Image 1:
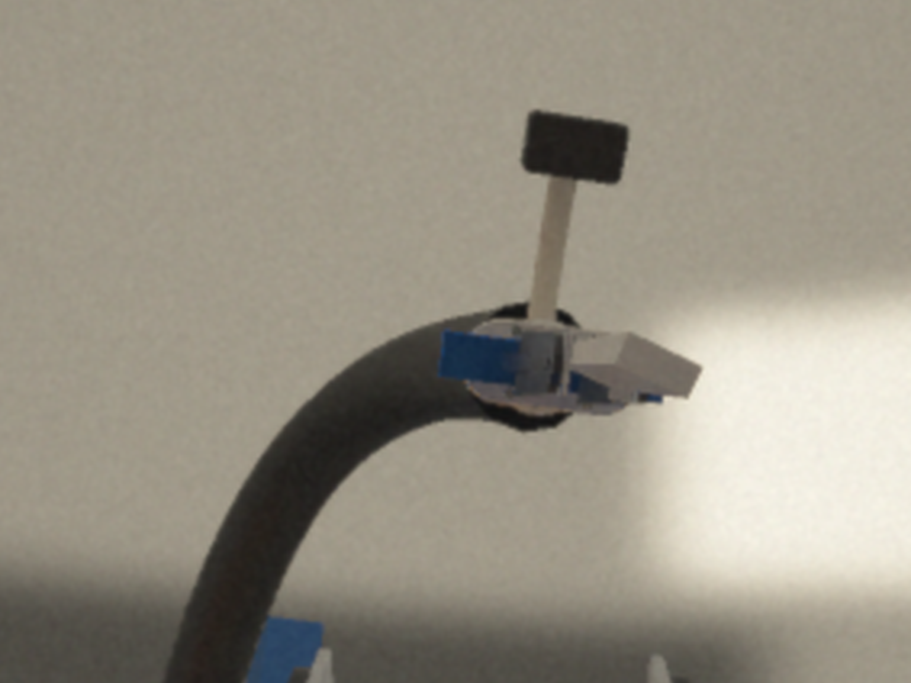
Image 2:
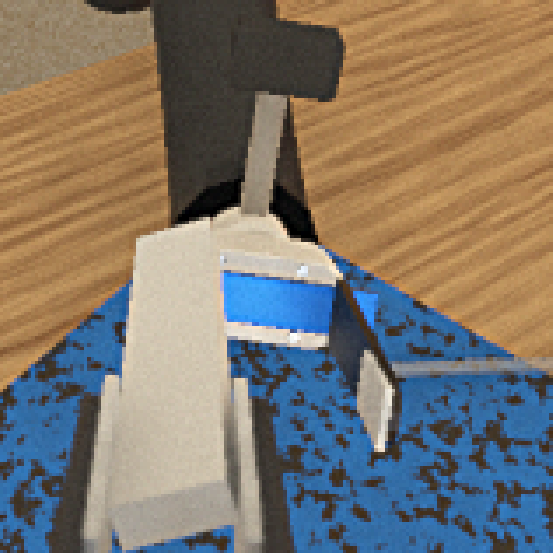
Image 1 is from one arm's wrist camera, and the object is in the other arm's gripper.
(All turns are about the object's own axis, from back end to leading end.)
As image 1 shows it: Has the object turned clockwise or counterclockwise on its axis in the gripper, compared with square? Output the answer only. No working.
Clockwise
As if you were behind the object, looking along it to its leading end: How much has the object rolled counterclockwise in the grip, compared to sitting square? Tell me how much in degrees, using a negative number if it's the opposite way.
18
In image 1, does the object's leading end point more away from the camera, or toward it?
Toward
